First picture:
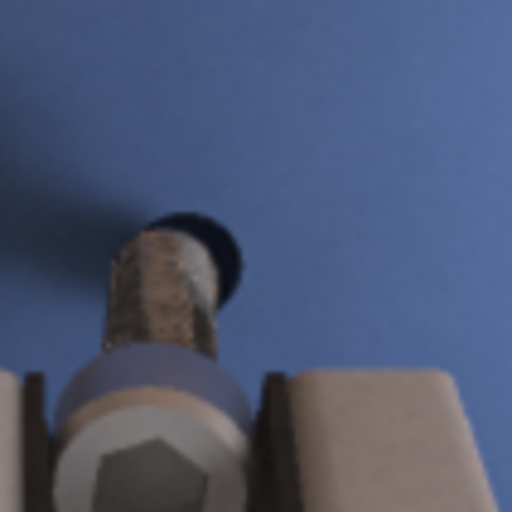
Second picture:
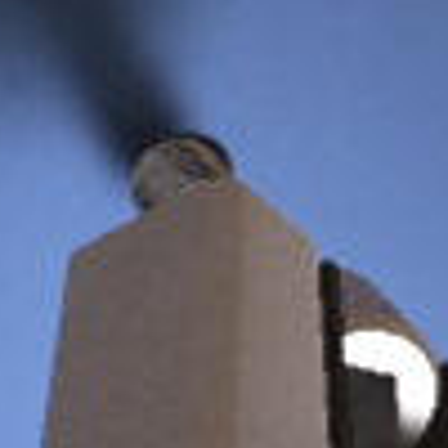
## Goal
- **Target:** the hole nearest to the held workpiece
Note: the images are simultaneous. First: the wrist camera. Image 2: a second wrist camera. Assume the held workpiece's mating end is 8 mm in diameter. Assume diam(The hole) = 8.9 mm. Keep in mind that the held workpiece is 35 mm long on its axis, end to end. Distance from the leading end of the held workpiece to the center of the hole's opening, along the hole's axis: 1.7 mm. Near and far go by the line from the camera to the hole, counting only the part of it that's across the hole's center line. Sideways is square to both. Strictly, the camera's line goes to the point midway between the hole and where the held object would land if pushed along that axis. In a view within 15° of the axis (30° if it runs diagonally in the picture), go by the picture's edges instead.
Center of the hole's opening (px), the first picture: (184, 267)
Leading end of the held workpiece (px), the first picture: (163, 277)
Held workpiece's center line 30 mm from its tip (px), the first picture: (152, 452)
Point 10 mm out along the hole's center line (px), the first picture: (194, 314)
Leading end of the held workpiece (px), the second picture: (175, 181)
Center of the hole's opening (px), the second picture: (182, 182)
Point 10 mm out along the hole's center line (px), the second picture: (231, 238)
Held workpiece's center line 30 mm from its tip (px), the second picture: (319, 368)
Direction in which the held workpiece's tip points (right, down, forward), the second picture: [-0.31, -0.40, 0.86]
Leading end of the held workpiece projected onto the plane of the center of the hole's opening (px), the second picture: (167, 173)
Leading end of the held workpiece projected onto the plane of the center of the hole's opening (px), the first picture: (162, 269)

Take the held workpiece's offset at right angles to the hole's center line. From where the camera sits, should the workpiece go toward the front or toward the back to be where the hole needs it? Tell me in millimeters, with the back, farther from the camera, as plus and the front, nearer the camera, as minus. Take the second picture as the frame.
+1.7 mm

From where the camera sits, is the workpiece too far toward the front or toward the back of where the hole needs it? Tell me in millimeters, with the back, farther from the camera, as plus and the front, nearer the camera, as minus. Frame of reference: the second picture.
-1.7 mm

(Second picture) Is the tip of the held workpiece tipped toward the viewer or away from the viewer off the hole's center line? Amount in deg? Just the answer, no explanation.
Away, 4°

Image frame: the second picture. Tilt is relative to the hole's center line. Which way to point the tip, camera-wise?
Toward the camera.
